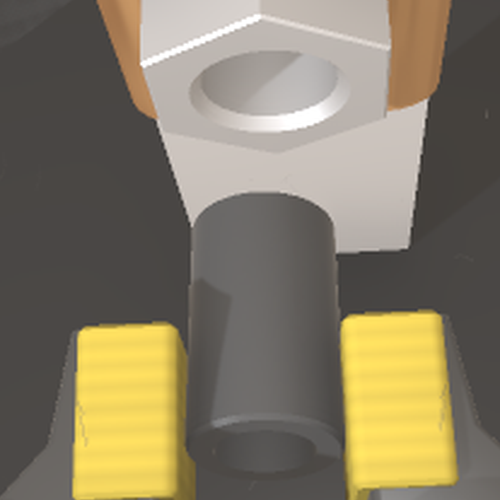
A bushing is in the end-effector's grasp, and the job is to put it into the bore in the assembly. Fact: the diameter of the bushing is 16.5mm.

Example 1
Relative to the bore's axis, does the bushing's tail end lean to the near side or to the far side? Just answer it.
near side
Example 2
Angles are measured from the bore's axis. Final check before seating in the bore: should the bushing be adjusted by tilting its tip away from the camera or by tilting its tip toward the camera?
It should be adjusted by tilting its tip 11° toward the camera.
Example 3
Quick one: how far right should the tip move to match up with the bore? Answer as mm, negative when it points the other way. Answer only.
+1.4
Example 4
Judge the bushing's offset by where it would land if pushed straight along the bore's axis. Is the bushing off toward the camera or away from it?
toward
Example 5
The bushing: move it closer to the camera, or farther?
Farther
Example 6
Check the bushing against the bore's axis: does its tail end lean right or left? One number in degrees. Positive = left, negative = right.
+1
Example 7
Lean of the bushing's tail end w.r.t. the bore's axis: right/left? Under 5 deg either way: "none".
none
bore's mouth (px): x=269, y=93
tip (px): x=263, y=233
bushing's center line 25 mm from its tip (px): x=265, y=434
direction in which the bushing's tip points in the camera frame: [-0.01, -0.82, 0.57]
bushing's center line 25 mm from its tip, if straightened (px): x=271, y=449
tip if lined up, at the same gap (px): x=276, y=239
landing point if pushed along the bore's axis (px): x=258, y=85
